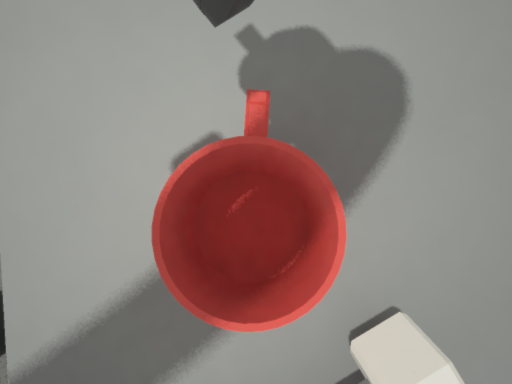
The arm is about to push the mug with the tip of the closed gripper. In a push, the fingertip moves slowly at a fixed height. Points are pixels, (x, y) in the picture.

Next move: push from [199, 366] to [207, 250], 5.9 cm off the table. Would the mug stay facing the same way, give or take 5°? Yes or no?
No
